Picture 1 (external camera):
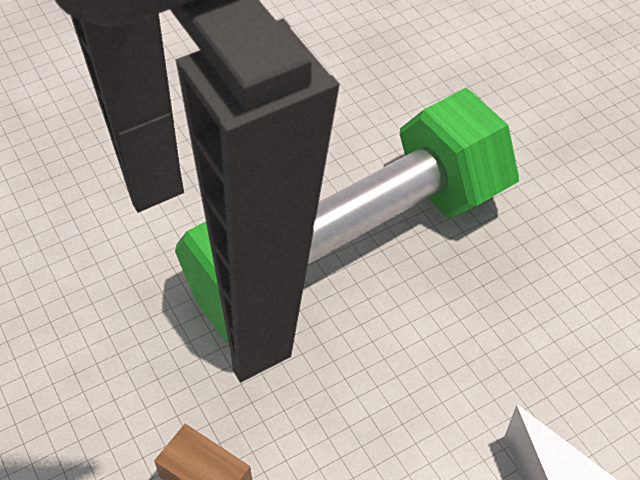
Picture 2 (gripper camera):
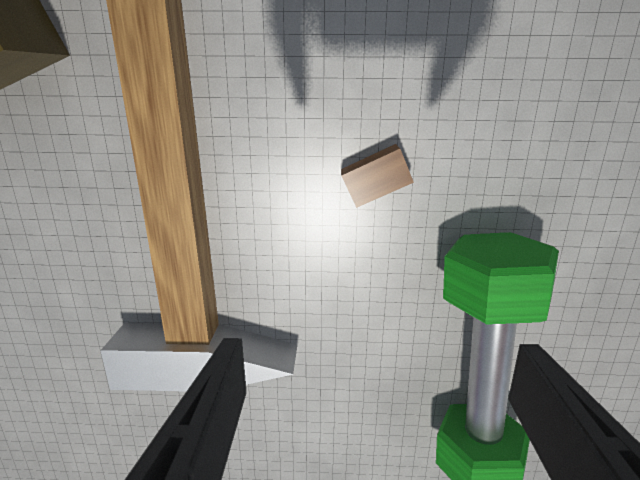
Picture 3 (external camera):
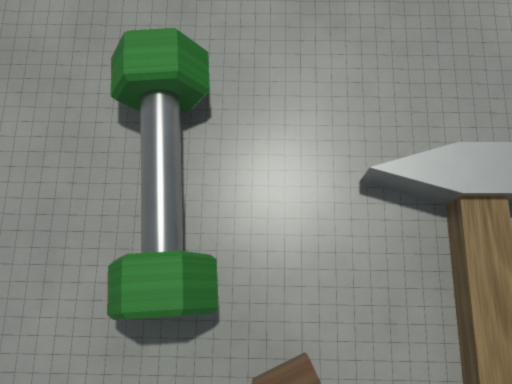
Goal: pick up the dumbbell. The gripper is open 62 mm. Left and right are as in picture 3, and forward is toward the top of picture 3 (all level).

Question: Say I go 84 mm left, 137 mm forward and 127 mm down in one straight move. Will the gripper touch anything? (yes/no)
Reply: no
